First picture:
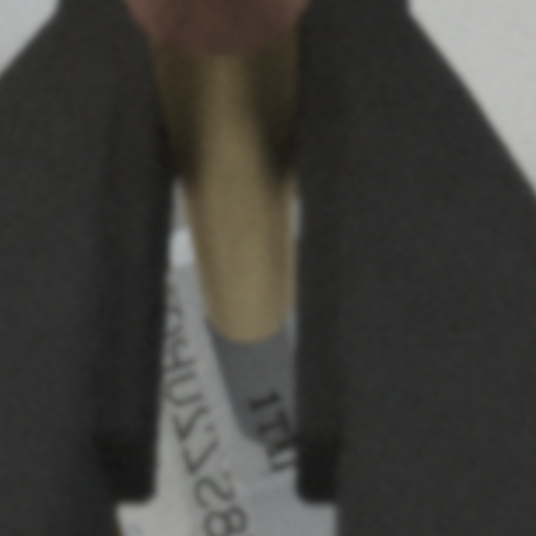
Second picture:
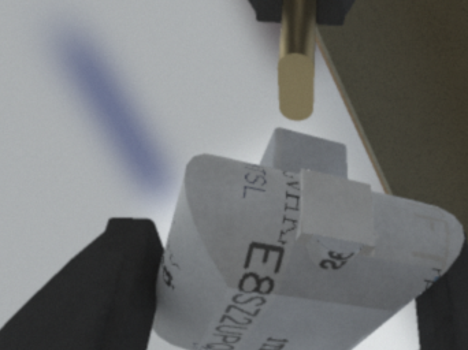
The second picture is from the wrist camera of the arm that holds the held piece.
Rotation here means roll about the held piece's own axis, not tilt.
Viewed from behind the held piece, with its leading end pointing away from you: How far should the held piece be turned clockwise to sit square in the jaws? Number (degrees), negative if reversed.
-19

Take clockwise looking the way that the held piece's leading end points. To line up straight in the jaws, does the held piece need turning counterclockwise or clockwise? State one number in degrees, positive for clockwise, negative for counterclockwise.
-19
